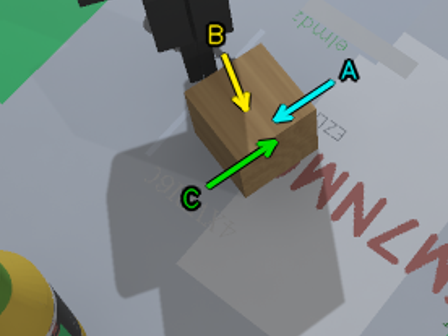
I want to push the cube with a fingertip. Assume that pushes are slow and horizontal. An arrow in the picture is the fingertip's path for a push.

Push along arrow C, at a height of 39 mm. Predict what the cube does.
It slides, and turns counterclockwise by about 40° (seen from above).
